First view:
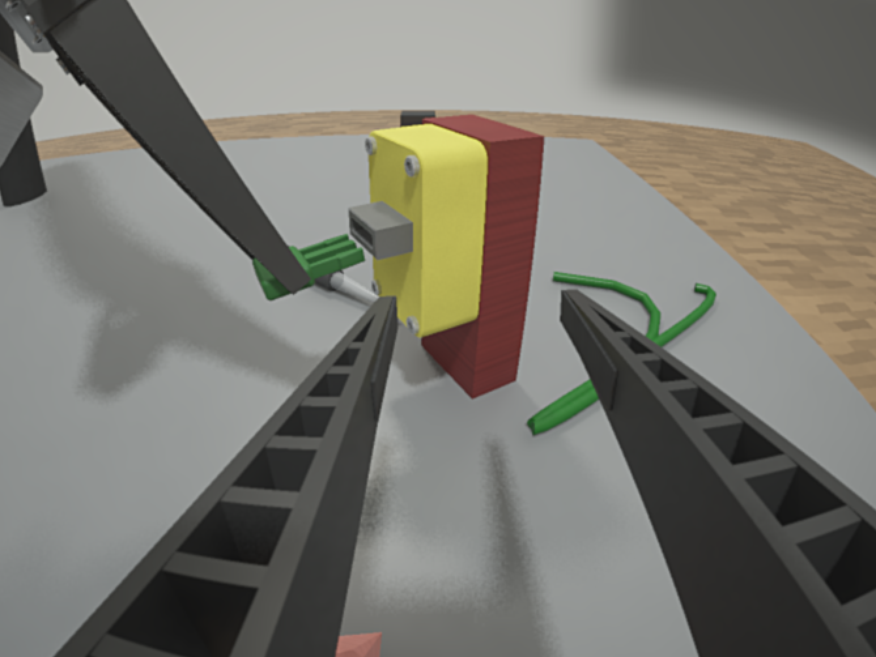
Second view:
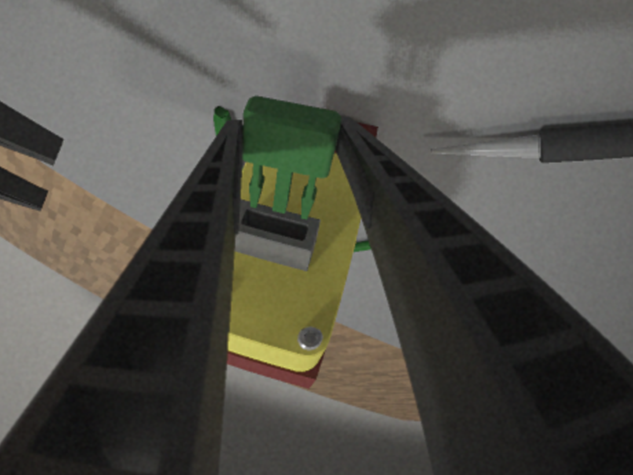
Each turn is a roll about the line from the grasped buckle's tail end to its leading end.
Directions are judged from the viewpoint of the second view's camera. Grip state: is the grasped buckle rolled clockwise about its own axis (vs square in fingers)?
yes
